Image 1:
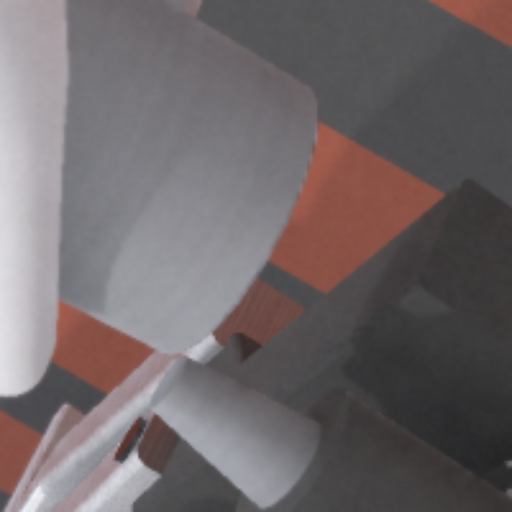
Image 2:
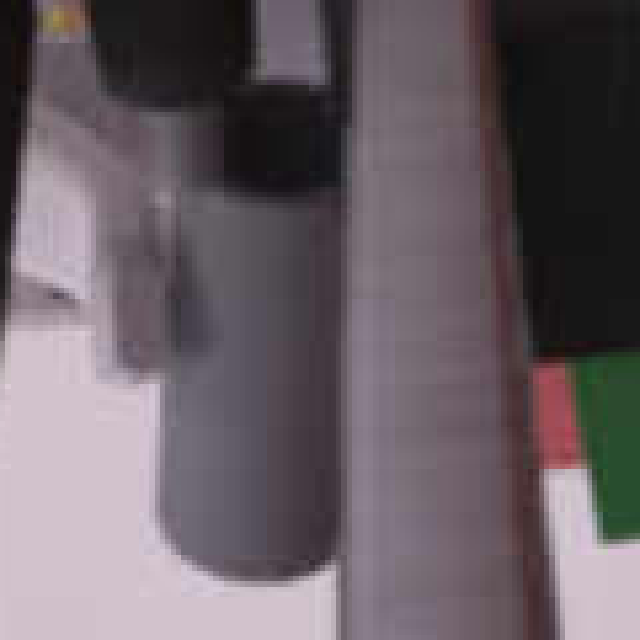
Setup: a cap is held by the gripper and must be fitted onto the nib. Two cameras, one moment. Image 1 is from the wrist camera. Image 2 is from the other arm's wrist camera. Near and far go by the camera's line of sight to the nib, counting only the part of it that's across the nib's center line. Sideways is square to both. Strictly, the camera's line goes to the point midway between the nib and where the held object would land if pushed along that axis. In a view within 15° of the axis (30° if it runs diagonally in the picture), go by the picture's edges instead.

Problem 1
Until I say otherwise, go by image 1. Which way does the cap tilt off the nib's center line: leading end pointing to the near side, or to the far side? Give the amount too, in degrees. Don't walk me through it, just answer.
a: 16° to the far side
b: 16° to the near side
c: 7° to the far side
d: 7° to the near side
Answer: c
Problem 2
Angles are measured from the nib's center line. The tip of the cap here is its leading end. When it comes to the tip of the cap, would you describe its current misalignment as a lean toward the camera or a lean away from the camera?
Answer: Away
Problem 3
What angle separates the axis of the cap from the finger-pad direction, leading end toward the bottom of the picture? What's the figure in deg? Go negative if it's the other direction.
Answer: -4
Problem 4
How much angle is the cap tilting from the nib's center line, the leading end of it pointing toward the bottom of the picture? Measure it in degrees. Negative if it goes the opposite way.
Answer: -7
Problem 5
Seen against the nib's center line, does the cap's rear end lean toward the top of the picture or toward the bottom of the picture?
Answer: Down
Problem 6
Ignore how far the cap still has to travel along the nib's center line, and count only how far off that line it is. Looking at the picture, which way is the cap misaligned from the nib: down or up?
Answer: Up
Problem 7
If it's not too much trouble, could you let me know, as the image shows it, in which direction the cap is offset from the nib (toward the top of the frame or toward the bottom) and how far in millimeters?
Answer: Toward the top of the frame, 9.3 mm
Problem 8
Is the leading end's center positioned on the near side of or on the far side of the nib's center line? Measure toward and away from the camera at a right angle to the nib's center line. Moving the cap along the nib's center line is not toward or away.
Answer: Near side
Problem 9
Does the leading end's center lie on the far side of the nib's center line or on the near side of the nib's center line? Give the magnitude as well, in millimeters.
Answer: Near side, 2.1 mm
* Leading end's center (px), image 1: [234, 224]
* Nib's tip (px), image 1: [167, 381]
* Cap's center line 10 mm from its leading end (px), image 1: [79, 138]
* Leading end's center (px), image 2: [284, 138]
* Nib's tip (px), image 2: [194, 177]
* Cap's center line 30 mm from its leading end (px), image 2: [260, 462]
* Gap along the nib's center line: 2.5 mm
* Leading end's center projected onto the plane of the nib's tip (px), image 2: [280, 109]
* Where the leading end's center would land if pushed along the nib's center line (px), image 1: [269, 250]
